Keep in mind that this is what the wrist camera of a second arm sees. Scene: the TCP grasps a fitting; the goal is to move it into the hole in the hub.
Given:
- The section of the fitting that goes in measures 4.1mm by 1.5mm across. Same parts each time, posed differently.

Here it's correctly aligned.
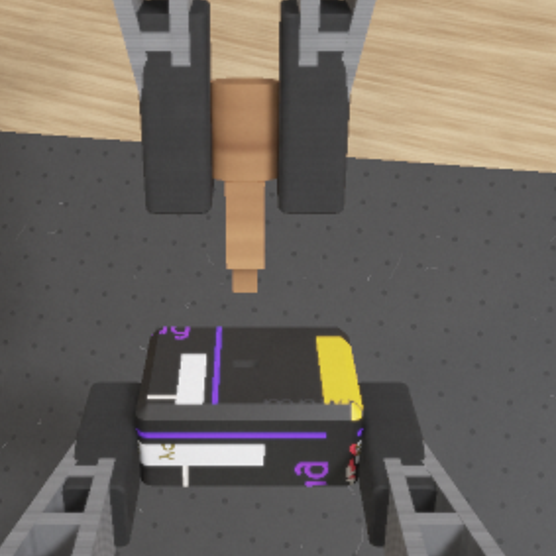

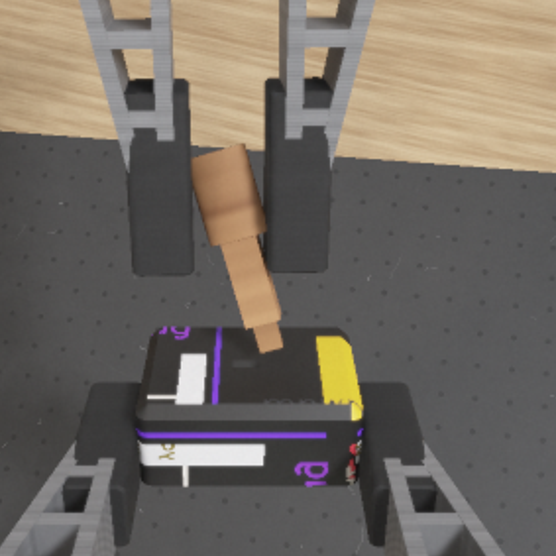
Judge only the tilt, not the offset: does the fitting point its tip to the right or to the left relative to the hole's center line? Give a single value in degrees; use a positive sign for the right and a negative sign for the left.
+16

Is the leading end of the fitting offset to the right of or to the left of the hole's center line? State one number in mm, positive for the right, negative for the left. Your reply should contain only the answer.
+5

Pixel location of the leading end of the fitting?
(272, 349)

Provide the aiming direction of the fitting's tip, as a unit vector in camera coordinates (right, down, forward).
[0.28, 0.94, 0.21]

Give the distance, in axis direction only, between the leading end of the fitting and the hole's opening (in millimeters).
4

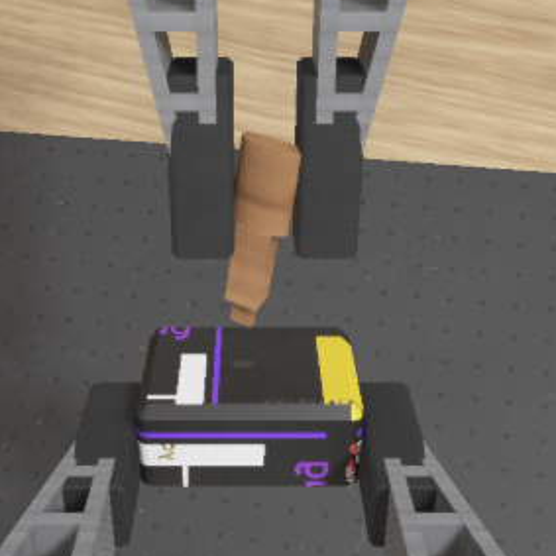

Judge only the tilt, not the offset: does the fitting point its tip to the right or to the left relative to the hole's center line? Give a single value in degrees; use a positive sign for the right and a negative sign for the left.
-8

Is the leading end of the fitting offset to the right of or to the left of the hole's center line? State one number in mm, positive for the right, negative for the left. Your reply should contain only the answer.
-1

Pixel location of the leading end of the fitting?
(242, 321)

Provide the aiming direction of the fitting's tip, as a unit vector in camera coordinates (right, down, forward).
[-0.14, 0.80, 0.59]

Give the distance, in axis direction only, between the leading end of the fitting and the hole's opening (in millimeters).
5

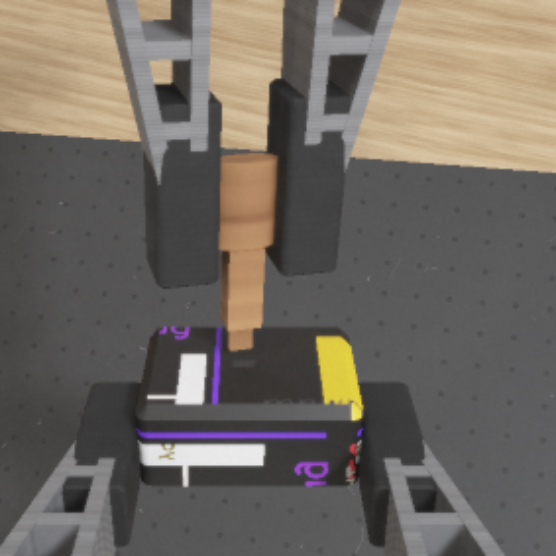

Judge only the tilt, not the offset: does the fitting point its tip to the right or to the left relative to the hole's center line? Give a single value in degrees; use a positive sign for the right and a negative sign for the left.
-2

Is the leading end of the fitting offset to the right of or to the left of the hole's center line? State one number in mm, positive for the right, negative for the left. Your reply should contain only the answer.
-1

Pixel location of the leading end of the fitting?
(239, 347)

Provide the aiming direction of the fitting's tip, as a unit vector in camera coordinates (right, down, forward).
[-0.04, 0.87, 0.49]

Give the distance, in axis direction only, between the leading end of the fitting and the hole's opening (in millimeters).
2

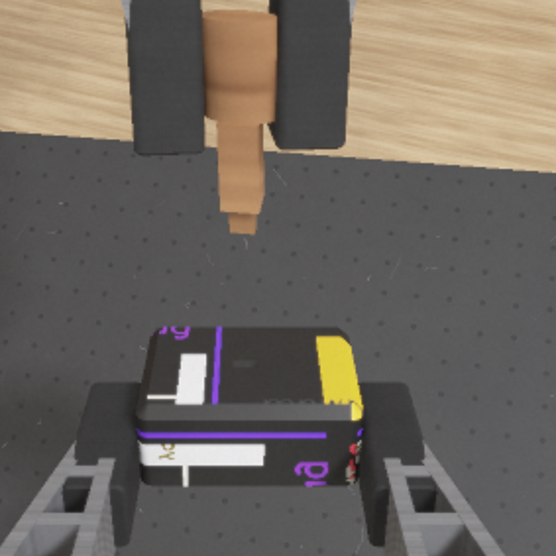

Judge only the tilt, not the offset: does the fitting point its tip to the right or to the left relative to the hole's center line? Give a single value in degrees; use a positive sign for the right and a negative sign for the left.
+1

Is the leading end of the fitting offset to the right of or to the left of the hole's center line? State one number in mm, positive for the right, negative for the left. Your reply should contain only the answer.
0

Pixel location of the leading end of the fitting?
(243, 231)

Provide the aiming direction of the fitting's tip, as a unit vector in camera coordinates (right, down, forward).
[0.01, 0.76, 0.65]

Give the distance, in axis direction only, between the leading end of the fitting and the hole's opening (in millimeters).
27

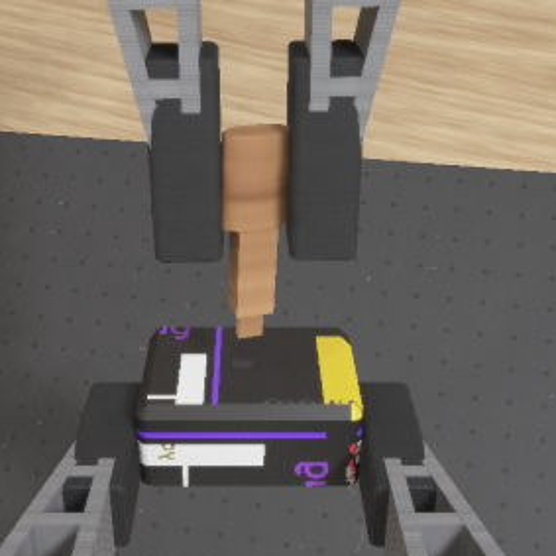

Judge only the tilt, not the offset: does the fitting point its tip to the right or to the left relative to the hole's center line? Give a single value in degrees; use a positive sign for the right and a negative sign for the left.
-2

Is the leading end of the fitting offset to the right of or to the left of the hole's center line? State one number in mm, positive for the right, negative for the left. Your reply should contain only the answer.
+1

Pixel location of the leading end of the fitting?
(249, 334)

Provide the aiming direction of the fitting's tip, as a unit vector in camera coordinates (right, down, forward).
[-0.03, 0.84, 0.54]

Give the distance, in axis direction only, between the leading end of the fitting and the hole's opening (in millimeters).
10

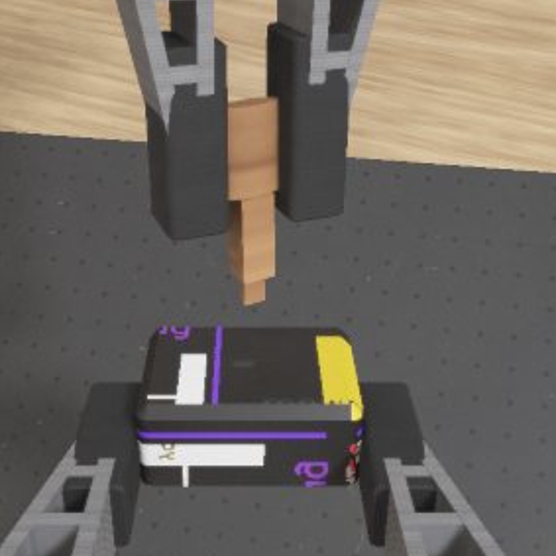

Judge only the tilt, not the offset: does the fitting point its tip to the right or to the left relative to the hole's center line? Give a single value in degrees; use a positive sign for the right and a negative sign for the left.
+1

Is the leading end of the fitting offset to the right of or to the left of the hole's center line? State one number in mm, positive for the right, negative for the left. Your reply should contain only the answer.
+1

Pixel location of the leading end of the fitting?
(252, 301)

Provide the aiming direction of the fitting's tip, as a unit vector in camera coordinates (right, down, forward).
[0.02, 0.88, 0.48]

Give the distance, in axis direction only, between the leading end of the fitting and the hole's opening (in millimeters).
10

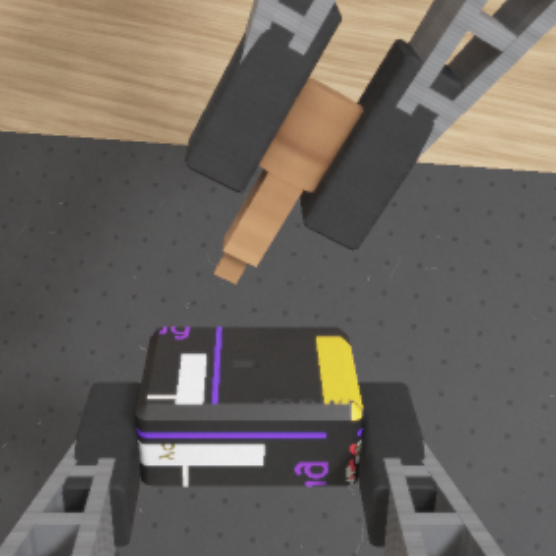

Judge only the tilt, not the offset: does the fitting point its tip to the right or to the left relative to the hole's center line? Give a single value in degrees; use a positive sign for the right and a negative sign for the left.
-28

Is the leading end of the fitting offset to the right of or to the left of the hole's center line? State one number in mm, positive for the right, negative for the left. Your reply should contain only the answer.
-3

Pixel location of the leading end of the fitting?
(224, 277)

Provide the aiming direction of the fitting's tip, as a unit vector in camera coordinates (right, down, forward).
[-0.48, 0.76, 0.44]

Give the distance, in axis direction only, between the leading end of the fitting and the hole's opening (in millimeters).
17
